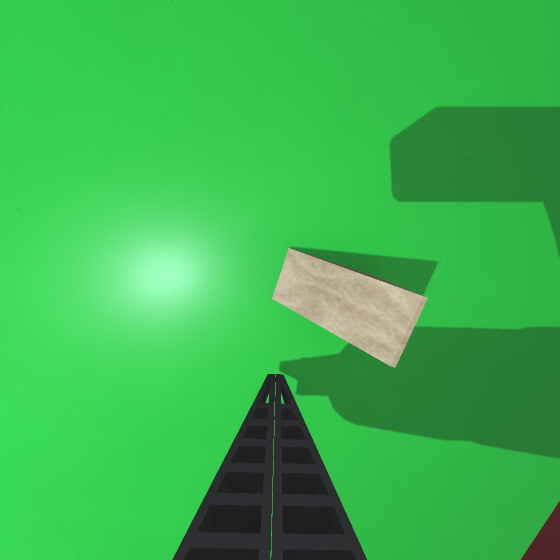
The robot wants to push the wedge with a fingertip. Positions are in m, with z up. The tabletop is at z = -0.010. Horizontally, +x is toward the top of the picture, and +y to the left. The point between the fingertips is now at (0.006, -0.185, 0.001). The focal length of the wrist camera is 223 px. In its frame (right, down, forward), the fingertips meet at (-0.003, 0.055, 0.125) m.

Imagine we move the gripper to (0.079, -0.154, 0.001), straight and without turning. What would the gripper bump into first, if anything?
Nothing
